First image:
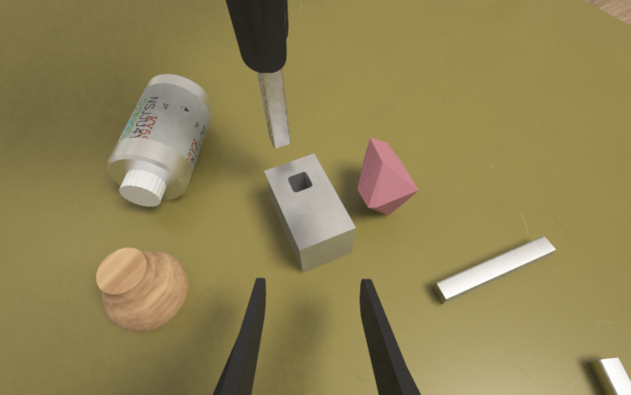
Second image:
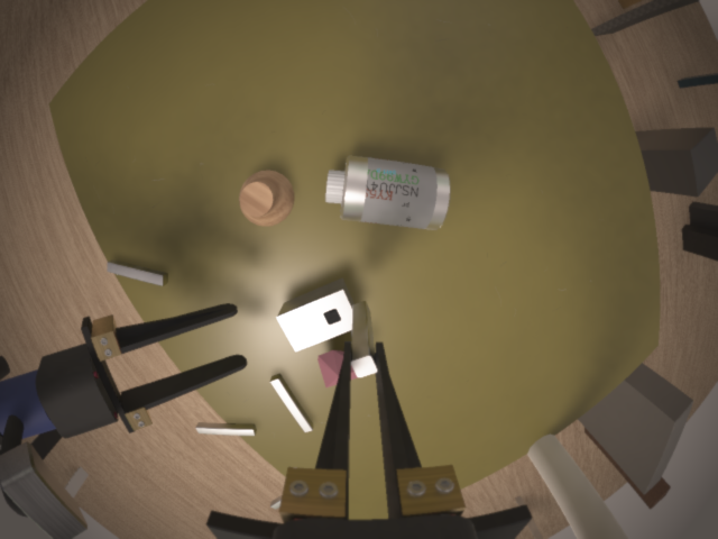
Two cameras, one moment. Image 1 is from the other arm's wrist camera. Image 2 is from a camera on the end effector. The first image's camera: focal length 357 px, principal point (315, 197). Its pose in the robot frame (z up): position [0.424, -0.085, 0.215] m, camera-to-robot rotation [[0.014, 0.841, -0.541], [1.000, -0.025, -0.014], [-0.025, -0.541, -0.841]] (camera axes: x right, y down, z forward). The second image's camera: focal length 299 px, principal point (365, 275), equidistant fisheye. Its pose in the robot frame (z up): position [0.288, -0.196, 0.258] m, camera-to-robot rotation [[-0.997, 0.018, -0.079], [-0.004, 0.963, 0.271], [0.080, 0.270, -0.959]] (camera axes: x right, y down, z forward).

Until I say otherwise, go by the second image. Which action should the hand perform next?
Swing the held insert's rear end 3° to the right, pivoting on its leading end. Shift the held insert 23.3 mm to the left and 11.1 mm away from the viewer. Then guide it straight in.
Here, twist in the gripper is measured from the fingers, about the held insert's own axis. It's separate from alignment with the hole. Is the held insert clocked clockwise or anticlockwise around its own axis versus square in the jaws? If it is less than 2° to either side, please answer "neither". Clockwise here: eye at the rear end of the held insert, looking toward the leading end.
anticlockwise
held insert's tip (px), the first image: (279, 139)
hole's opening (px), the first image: (300, 181)
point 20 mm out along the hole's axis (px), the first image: (297, 161)
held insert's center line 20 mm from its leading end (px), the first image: (276, 117)
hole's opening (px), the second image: (332, 316)
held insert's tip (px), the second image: (361, 309)
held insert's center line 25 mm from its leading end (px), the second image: (362, 323)
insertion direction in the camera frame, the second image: [-0.08, -0.27, 0.96]
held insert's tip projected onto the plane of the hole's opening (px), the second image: (360, 302)
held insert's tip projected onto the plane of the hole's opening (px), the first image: (282, 153)
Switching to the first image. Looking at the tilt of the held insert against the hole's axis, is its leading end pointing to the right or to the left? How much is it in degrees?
0°
